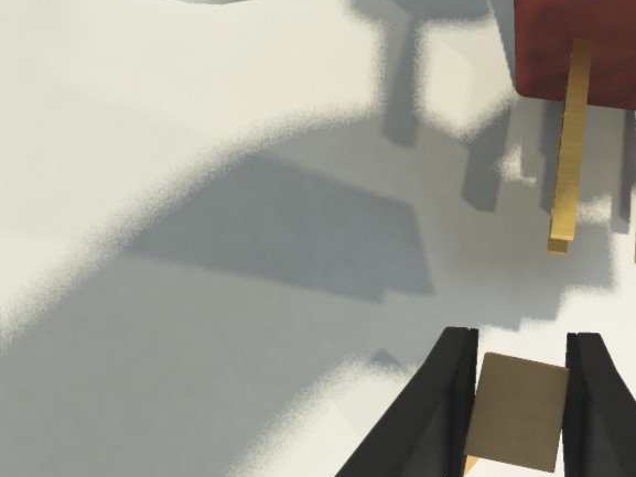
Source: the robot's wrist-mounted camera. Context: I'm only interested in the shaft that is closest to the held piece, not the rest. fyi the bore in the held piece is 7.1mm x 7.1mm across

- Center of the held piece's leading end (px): [527, 360]
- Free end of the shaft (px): [561, 237]
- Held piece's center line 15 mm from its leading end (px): [513, 434]
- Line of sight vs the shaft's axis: 80 deg
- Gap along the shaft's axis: 30 mm
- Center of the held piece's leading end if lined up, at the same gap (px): [548, 362]
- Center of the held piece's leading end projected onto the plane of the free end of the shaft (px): [542, 231]
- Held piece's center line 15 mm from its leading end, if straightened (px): [518, 435]
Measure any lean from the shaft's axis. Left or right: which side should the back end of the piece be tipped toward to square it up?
Right
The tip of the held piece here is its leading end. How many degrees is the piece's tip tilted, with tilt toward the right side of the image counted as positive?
4°
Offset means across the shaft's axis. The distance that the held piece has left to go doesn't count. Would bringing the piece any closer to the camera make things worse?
Yes
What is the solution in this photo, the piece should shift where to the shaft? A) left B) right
B
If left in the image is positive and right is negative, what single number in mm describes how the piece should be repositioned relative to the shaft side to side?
-5 mm
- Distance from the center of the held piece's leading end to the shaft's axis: 8 mm
